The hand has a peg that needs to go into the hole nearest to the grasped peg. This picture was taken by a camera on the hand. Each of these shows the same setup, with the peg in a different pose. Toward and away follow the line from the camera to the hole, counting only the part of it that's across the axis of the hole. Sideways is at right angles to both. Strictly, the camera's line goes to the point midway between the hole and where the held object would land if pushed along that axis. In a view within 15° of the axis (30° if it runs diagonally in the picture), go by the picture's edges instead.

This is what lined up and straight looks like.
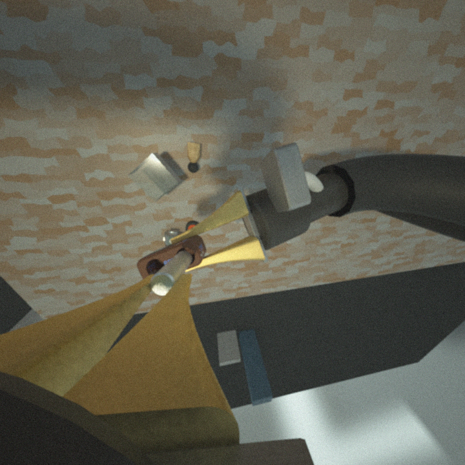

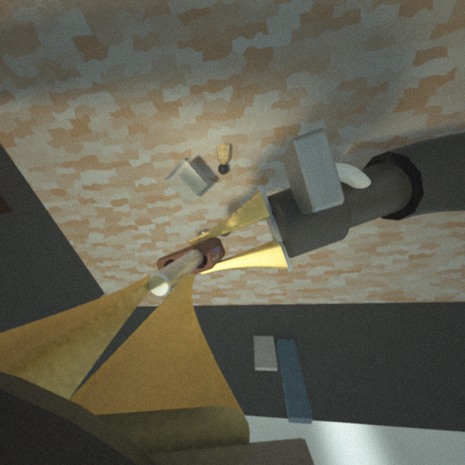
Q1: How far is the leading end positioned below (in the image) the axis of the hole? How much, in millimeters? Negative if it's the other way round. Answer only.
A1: -3
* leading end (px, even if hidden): (196, 257)
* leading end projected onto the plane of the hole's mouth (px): (197, 256)

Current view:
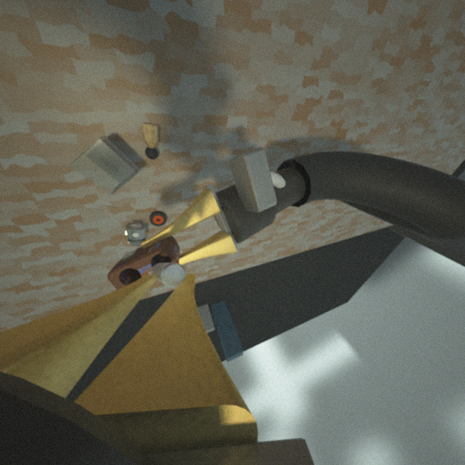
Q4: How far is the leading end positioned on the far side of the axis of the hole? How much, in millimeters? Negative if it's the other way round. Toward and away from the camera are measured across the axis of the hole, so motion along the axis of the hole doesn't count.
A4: 3
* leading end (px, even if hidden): (160, 271)
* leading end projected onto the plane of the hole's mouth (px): (161, 265)

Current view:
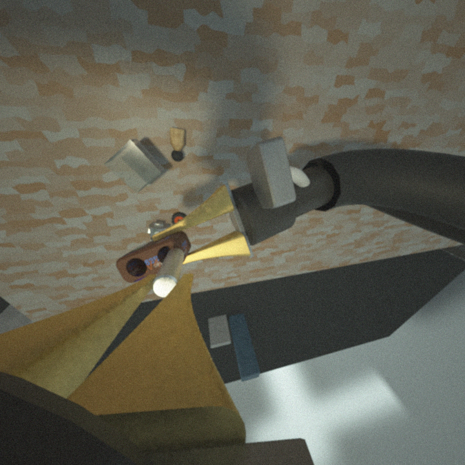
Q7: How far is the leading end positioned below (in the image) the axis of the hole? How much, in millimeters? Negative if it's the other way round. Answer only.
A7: 0
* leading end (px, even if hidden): (176, 255)
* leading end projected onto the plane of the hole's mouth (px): (176, 254)

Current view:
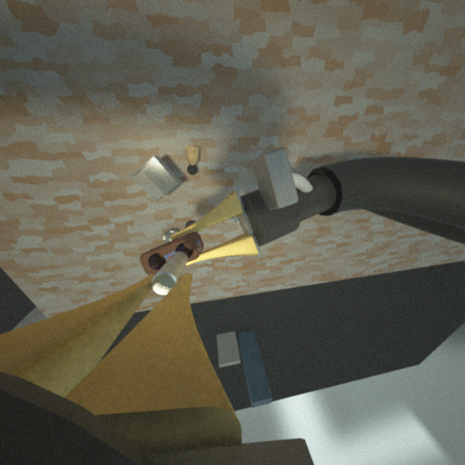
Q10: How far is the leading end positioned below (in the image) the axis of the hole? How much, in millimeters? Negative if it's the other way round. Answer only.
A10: 3
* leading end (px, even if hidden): (180, 258)
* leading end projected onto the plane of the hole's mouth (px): (184, 253)

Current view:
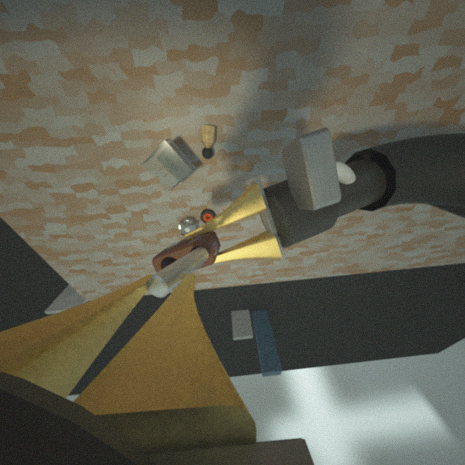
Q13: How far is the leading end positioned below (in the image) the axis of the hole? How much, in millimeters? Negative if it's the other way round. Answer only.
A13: -2
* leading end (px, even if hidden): (202, 254)
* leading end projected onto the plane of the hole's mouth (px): (202, 253)

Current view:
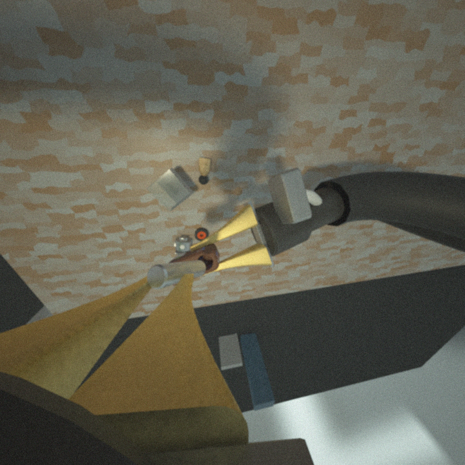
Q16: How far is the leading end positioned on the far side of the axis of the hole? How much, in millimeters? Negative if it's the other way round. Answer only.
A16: -3
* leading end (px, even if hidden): (198, 268)
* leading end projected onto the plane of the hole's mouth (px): (202, 259)

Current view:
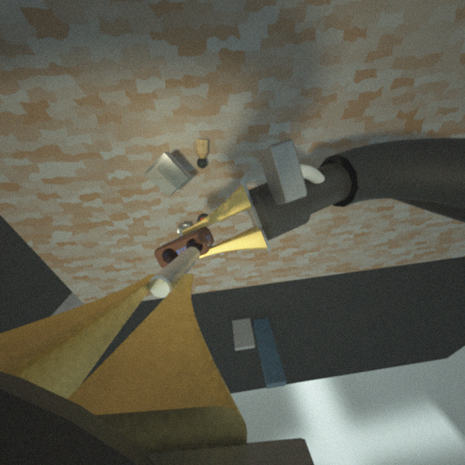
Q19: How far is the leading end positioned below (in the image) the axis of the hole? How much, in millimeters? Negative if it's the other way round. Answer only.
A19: 0
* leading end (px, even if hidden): (192, 254)
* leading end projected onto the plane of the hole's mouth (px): (199, 246)
